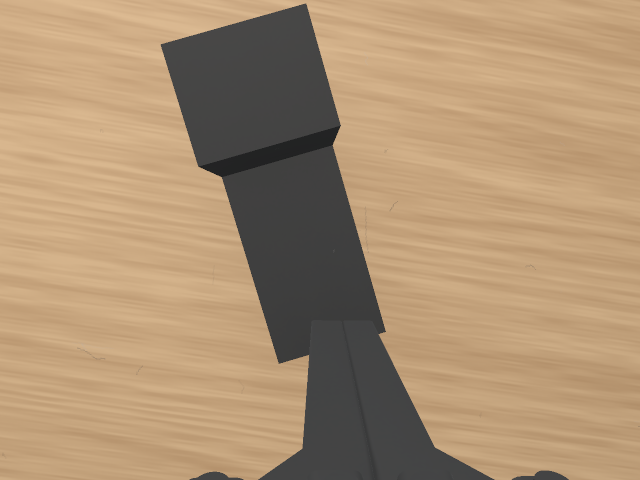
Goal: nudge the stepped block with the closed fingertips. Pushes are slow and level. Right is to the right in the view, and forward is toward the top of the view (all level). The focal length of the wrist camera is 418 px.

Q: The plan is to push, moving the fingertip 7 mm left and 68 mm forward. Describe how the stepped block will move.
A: It slides, and turns counterclockwise by about 10° (seen from above).

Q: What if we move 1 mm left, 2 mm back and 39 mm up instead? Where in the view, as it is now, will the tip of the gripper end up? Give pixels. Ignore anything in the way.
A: [353, 453]

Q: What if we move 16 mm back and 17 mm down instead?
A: [335, 392]

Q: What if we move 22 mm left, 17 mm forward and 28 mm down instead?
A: [264, 276]

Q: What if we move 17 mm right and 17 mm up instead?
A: [424, 384]

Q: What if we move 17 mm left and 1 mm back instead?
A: [275, 364]

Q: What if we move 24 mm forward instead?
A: [341, 267]
